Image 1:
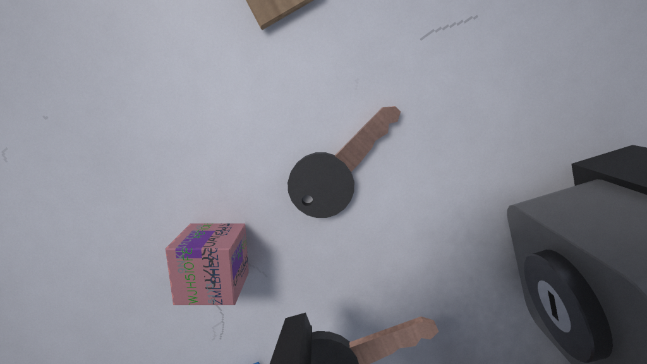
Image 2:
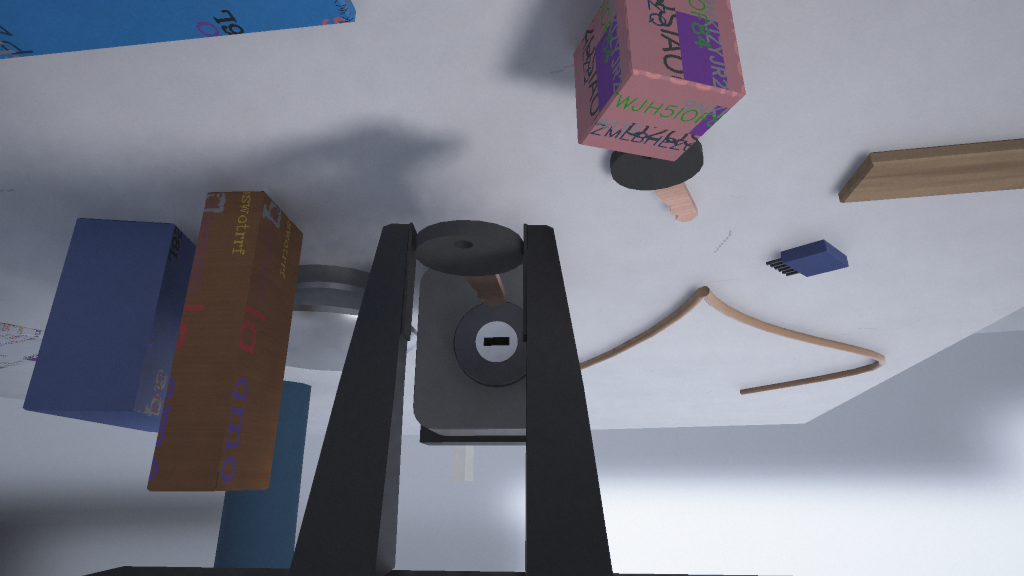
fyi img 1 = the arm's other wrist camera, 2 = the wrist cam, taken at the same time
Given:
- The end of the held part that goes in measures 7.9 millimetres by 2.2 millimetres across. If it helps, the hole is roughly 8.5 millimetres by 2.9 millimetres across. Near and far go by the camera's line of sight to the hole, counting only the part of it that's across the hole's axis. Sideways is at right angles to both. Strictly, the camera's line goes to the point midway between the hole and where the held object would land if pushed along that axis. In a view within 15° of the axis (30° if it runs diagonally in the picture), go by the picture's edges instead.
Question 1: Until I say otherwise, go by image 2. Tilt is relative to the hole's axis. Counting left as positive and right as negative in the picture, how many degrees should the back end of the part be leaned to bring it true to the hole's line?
-5°
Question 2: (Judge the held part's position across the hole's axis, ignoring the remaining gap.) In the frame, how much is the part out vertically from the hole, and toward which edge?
4 mm, toward the top edge
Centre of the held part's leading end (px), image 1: (436, 325)
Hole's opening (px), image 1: (553, 305)
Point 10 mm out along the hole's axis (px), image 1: (516, 315)
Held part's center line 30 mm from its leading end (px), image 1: (341, 359)
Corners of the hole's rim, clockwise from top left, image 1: (547, 289), (554, 295), (559, 321), (552, 315)
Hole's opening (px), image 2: (496, 341)
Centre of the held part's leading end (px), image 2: (493, 301)
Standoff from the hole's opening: 31 mm
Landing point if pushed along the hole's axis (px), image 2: (498, 330)
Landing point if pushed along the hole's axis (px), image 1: (544, 296)
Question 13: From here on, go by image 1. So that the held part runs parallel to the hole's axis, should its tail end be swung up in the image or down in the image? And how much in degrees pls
Up, 4°
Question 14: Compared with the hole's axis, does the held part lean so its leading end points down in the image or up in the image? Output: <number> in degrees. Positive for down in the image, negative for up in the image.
-4
